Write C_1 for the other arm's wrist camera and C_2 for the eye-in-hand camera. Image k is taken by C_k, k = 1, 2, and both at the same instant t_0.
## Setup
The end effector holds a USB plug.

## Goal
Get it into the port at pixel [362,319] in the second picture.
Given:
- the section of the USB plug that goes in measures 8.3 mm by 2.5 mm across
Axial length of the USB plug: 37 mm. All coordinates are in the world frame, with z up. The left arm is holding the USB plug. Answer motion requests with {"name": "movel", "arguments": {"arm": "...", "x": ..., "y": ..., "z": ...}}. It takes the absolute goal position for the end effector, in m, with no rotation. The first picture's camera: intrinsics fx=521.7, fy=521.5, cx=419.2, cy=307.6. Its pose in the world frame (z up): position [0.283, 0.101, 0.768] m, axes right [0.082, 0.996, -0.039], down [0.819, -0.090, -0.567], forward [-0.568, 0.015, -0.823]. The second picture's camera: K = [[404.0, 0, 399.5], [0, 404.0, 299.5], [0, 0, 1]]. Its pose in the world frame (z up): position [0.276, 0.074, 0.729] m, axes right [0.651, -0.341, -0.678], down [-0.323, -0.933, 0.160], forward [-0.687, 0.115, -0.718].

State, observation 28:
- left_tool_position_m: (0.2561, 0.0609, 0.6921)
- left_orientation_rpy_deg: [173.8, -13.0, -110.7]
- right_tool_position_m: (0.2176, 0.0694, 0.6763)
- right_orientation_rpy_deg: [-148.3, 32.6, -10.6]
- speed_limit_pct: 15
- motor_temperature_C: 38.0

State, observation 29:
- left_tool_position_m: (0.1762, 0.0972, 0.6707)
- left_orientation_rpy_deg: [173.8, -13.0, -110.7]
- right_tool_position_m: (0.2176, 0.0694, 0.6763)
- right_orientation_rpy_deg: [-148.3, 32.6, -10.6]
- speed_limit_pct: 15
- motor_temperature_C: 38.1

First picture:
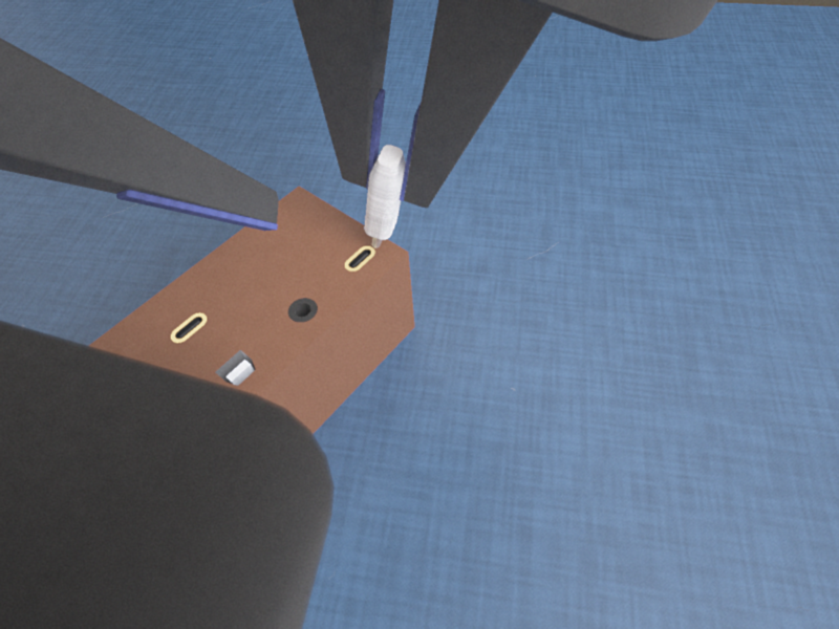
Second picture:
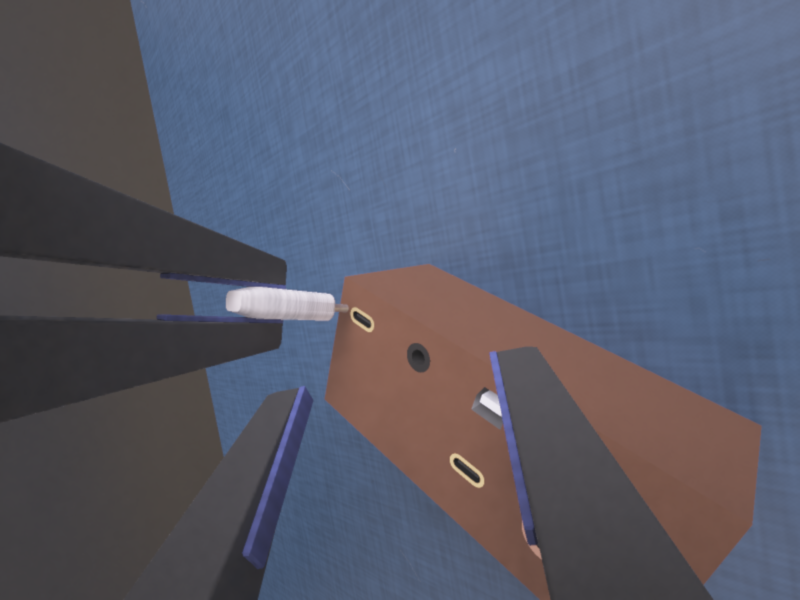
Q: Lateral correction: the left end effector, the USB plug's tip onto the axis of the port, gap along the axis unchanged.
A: {"name": "movel", "arguments": {"arm": "left", "x": 0.1823, "y": 0.0910, "z": 0.6707}}
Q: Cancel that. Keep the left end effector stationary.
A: {"name": "movel", "arguments": {"arm": "left", "x": 0.1762, "y": 0.0972, "z": 0.6707}}
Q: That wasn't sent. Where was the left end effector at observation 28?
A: (0.2561, 0.0609, 0.6921)
